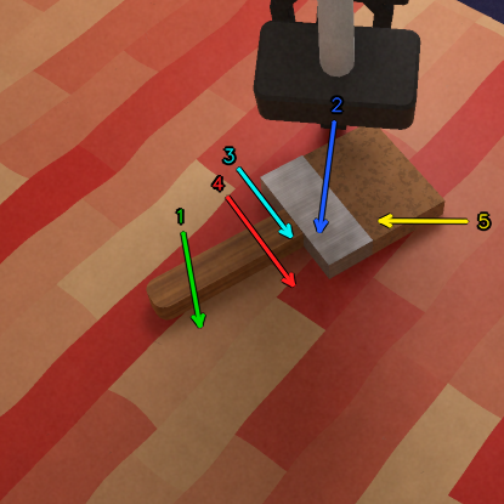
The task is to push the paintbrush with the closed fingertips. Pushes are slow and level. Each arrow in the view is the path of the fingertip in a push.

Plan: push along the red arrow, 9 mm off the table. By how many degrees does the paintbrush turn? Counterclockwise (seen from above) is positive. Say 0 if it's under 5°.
36

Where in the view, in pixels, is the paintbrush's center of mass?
(313, 216)

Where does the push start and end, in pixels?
From (227, 197) to (293, 284)
